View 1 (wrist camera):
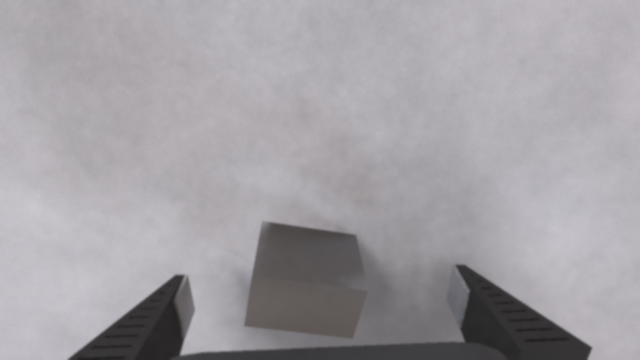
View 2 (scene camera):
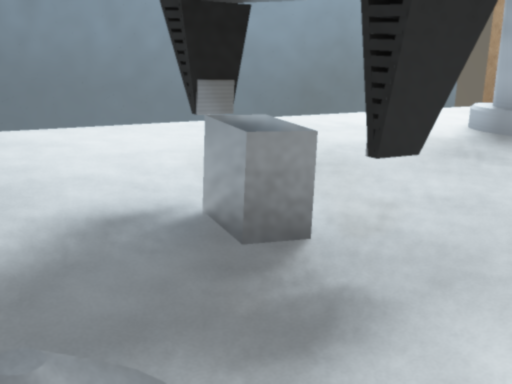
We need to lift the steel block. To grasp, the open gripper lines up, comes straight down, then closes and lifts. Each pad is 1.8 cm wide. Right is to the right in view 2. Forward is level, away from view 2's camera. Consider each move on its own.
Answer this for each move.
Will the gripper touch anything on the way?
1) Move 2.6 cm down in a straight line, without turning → No.
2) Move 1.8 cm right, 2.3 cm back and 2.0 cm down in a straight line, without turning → Yes.
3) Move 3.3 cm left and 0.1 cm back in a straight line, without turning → No.
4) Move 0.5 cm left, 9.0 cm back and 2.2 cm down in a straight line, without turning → Yes.
